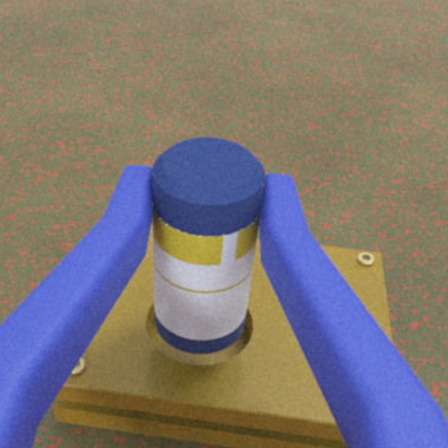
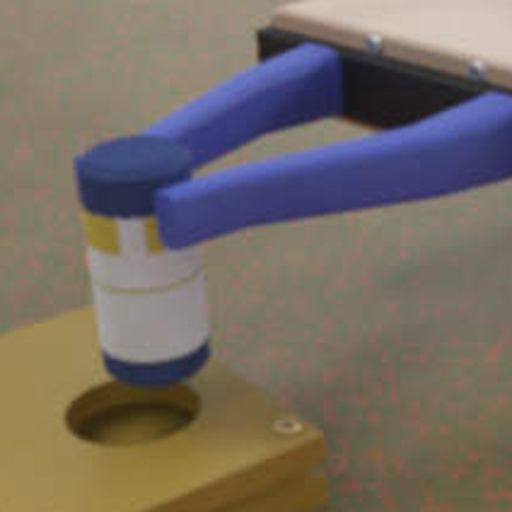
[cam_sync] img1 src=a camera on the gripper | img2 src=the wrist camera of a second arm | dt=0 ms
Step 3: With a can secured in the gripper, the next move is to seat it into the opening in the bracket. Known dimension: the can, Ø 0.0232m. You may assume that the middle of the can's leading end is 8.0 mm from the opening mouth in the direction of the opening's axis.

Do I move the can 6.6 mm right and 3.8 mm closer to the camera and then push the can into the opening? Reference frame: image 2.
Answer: No. That move goes the wrong way. Shift the can 6.6 mm left and 3.8 mm closer to the camera. Then slide it straight in.
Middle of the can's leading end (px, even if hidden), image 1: (199, 323)
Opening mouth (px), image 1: (199, 322)
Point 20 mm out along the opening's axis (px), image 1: (203, 270)
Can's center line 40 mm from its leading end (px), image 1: (206, 200)
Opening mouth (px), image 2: (132, 409)
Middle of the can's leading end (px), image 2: (157, 365)
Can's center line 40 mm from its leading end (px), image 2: (137, 195)
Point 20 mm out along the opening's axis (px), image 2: (122, 328)
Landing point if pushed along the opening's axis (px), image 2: (161, 397)
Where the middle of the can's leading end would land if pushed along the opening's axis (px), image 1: (197, 343)
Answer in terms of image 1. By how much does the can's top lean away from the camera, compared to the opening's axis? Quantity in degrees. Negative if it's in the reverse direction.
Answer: 0.0
